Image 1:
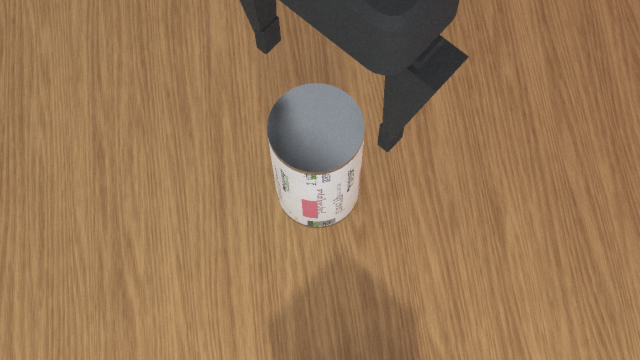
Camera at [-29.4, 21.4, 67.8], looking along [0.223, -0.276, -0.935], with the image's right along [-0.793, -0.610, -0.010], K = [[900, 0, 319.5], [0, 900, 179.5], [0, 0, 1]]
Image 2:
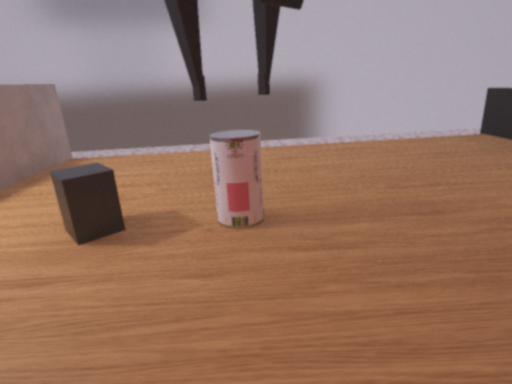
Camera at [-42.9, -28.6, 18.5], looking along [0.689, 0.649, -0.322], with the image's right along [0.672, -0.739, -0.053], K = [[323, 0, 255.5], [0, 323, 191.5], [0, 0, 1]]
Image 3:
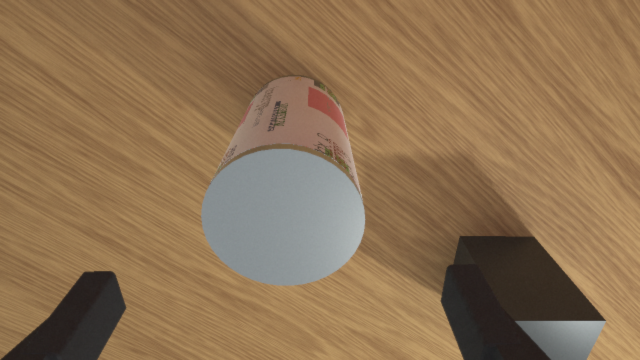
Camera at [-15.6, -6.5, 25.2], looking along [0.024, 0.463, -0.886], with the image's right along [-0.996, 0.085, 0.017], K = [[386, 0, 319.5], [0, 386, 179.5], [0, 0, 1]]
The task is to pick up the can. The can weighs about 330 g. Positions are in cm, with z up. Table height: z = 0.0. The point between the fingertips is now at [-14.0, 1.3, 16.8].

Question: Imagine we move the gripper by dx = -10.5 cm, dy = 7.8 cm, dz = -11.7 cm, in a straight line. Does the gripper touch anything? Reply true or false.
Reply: true

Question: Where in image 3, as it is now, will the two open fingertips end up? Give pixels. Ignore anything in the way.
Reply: [400, 238] and [543, 235]

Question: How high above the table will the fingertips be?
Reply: 5.0 cm

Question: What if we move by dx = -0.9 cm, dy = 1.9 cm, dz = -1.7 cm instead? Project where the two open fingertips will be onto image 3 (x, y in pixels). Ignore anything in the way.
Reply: [184, 293] and [450, 288]
